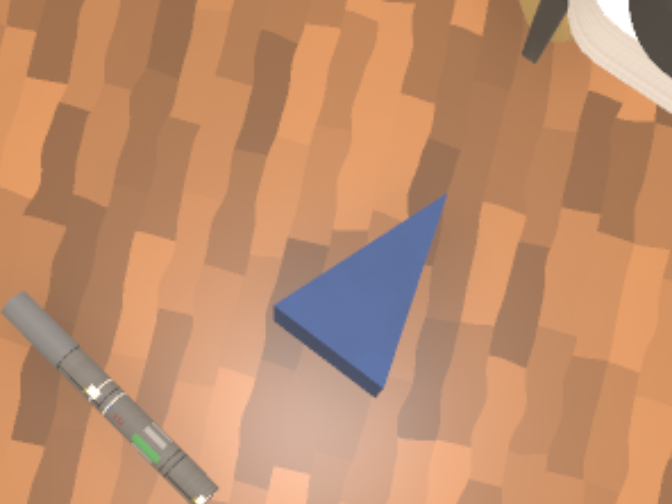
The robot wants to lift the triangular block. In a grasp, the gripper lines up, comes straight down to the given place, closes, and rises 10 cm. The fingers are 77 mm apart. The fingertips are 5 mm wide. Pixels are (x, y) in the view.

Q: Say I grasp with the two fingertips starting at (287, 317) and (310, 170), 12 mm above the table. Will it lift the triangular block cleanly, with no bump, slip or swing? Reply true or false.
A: false
